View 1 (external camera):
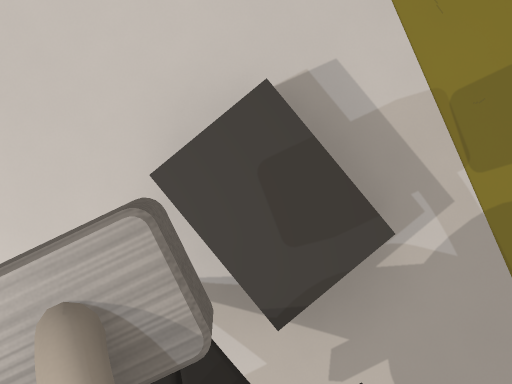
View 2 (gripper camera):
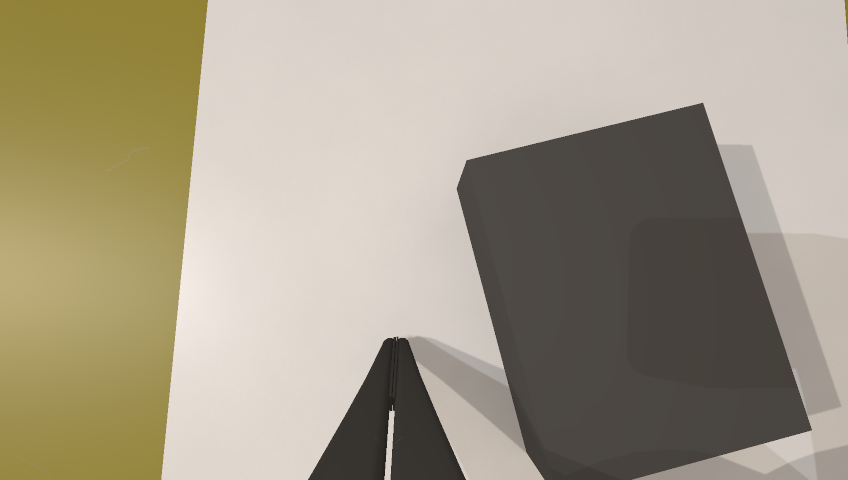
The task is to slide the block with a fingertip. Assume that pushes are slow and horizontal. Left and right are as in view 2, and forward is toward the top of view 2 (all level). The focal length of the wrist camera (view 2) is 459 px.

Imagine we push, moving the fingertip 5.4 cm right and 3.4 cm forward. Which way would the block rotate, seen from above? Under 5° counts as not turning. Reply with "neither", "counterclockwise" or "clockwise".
clockwise

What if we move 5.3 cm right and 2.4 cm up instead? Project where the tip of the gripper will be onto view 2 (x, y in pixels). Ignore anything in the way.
[618, 354]
